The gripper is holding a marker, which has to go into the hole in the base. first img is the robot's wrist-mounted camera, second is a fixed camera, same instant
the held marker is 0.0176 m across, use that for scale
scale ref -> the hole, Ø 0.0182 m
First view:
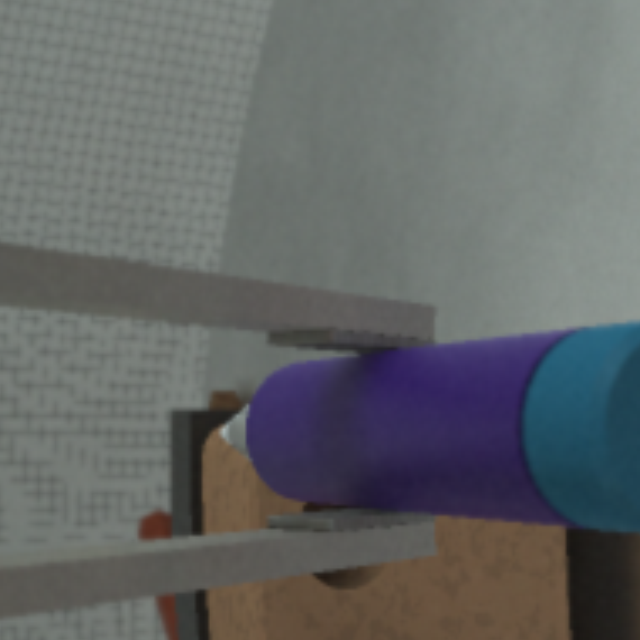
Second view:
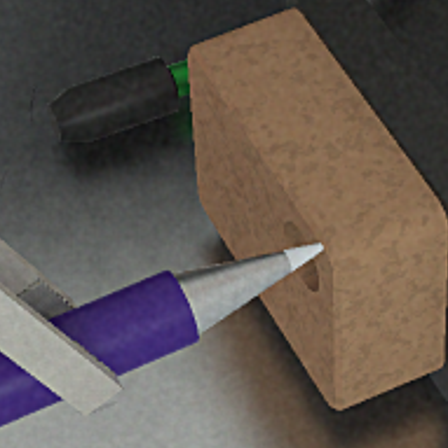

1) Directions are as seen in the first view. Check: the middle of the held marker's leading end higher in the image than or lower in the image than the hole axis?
higher
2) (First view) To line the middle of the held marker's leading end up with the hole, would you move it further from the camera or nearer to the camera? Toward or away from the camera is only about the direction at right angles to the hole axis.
further
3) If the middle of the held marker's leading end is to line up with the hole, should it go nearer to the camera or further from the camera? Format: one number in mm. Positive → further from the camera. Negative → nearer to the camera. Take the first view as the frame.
24.3
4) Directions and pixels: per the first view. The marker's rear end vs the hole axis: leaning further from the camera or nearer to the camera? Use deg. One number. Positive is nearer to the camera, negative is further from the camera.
-1
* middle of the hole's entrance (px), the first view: (347, 533)
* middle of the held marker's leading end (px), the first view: (225, 432)
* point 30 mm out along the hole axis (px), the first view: (423, 545)
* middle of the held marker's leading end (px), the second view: (321, 246)
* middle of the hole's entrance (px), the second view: (301, 256)
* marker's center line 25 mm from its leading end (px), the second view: (221, 289)
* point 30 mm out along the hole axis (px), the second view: (186, 302)
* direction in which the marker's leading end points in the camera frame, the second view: [0.91, -0.37, 0.20]
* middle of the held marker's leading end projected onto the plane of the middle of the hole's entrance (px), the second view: (331, 242)
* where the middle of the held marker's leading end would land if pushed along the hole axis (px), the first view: (220, 432)
